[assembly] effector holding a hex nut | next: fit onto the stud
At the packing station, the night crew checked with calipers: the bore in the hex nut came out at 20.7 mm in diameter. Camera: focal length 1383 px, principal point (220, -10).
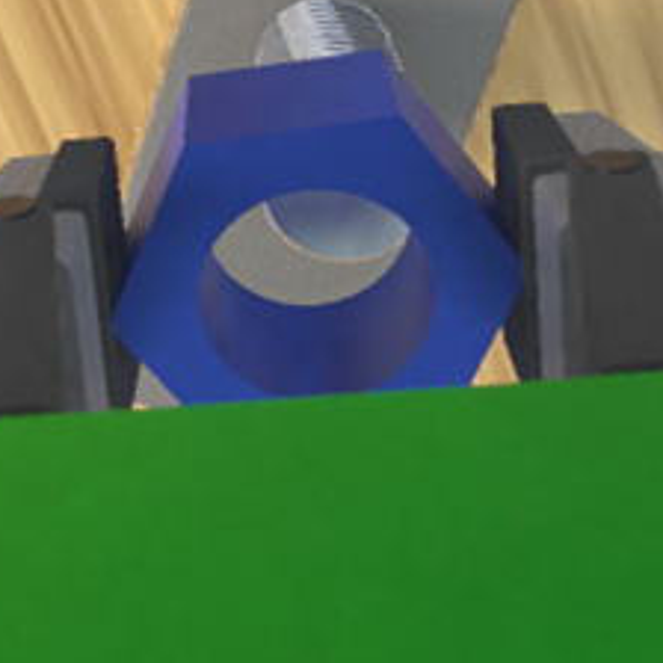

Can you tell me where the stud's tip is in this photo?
(345, 183)
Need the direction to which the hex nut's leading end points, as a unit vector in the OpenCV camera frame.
[0.01, -0.29, 0.96]
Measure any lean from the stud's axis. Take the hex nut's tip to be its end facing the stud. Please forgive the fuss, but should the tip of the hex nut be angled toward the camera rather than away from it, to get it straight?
No
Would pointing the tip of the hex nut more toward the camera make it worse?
Yes
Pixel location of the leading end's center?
(307, 211)
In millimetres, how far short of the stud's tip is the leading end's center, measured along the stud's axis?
14.1 mm
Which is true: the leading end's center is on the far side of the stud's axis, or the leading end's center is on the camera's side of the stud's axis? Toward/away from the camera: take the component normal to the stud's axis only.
camera's side
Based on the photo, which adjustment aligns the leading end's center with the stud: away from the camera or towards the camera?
away
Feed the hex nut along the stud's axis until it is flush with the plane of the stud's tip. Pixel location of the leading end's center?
(302, 160)
